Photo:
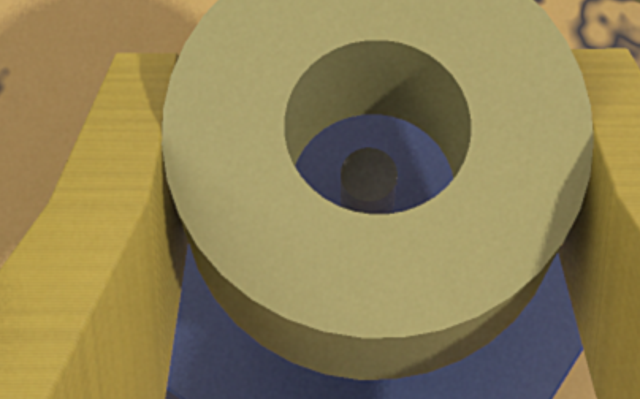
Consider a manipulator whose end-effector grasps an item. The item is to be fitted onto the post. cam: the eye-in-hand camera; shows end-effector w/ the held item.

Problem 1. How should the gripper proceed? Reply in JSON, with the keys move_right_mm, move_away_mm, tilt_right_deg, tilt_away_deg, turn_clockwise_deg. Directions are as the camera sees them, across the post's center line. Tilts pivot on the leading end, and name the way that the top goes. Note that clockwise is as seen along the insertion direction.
{"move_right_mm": -0.5, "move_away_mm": 2.4, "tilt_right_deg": 0, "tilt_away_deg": 0, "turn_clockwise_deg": 0}
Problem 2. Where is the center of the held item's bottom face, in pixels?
[372, 191]
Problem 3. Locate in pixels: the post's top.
[368, 174]
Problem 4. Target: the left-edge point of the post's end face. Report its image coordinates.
[340, 172]
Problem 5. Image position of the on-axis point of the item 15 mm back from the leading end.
[376, 140]
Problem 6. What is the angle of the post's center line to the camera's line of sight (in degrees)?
19°
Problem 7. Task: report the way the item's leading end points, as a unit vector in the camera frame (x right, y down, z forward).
[-0.01, 0.38, 0.93]
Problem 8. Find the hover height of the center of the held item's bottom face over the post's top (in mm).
1.6 mm
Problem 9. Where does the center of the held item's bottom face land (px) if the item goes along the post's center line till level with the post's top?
[372, 195]
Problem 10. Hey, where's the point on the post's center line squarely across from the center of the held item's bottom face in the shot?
[369, 169]
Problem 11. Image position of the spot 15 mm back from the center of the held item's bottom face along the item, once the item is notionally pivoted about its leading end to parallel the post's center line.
[376, 139]
